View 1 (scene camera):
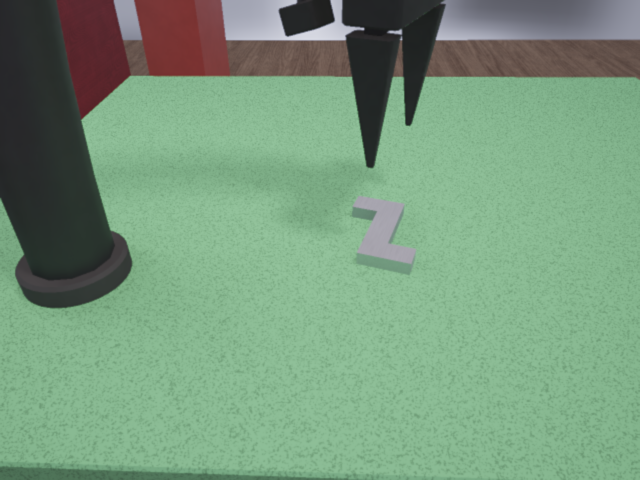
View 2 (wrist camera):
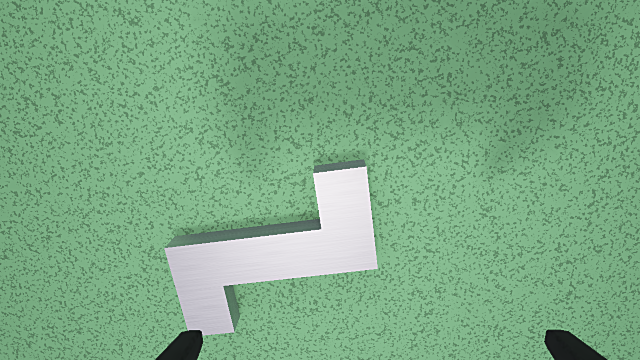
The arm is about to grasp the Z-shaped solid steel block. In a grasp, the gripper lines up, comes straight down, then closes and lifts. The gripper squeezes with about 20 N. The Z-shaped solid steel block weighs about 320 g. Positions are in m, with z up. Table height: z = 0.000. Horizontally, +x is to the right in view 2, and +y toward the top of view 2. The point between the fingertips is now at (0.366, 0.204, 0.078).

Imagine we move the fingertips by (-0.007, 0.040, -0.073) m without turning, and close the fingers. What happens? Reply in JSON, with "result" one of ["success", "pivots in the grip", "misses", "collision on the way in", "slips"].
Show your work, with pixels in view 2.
Open fingertips: (229, 144) and (454, 140)
Their height above the table: 0.005 m
Way in: clear.
Between the pads: nothing. They close 0.006 m to the side of it.
Answer: {"result": "misses"}
